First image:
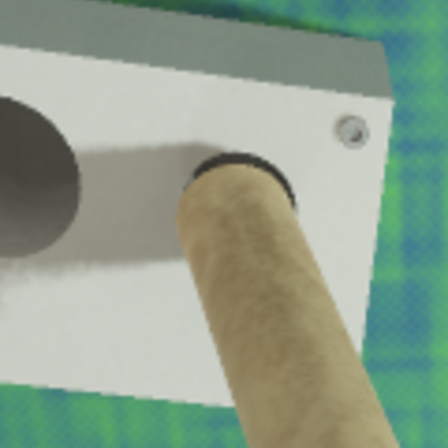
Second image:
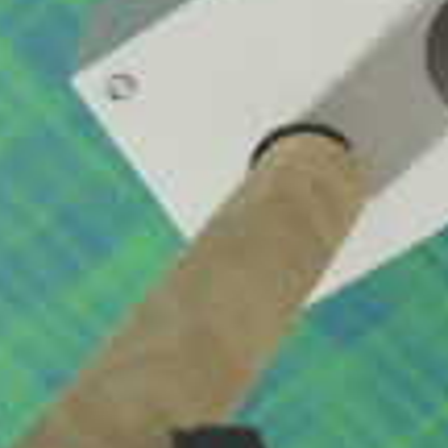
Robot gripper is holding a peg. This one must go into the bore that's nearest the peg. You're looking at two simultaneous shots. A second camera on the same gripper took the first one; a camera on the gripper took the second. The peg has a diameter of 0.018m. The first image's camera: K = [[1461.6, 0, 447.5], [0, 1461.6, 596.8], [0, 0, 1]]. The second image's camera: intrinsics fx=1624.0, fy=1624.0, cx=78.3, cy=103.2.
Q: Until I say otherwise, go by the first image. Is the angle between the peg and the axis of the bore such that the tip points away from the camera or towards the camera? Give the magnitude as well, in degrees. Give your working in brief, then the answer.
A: Tip at [231, 213]
50 mm back along its center line: [303, 398]
If it were straight, that would be at [212, 331]
The difference has a component of 56.8 px away from the camera
At about 7.15 px/mm, that's 56.8 / 7.15 = 7.9 mm
Its rear end leans asin(7.9 / 50) = 9° that way, so its tip points towards the camera
Answer: 9° towards

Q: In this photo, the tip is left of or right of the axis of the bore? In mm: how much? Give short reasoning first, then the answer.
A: Tip at [231, 213], bore at [239, 209]
Gap along the axis ≈ 4.4 mm
Pushed straight in, it lands at [233, 205]
Its miss has a component of 6.5 px left
Scale that way ≈ 6.4 px/mm
Offset = 6.5 / 6.4 = 1.0 mm
Answer: 1.0 mm left

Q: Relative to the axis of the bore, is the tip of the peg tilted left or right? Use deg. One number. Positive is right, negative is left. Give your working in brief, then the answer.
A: Tip at [231, 213]
50 mm back along its center line: [303, 398]
If it were straight, that would be at [212, 331]
The difference has a component of 102.5 px right
At about 7.77 px/mm, that's 102.5 / 7.77 = 13.2 mm
Its rear end leans asin(13.2 / 50) = 15° that way, so its tip points left
Answer: -15
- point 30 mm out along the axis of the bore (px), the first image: [229, 272]
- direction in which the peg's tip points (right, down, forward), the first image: [-0.29, -0.67, 0.68]
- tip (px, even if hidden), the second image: [312, 184]
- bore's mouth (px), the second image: [304, 174]
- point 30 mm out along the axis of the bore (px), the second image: [315, 250]
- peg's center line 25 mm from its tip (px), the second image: [268, 243]
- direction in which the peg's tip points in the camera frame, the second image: [0.38, -0.30, 0.87]
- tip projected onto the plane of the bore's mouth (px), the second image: [311, 174]
